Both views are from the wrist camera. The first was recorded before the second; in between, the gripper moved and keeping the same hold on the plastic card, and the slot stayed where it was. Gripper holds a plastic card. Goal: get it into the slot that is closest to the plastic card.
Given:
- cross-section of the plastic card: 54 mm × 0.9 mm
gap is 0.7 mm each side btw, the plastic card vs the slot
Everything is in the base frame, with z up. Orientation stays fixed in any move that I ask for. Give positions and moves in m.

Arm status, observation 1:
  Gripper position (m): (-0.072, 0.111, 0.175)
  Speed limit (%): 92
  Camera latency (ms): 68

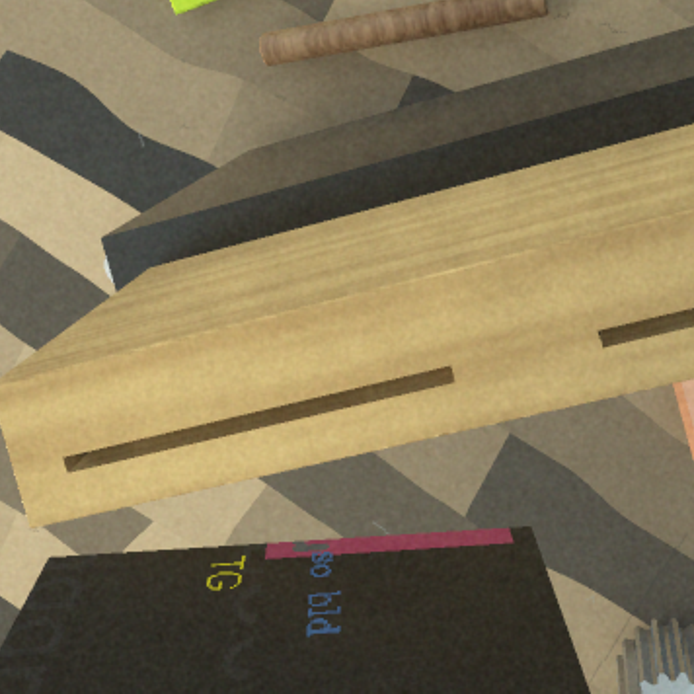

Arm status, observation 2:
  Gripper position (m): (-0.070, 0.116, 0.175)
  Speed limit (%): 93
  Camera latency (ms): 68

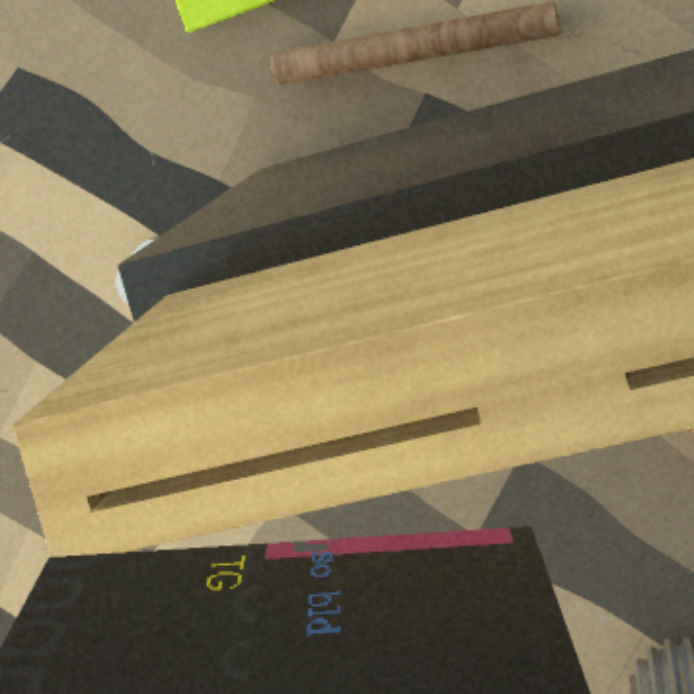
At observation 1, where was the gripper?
(-0.072, 0.111, 0.175)

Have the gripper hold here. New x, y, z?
(-0.070, 0.116, 0.175)
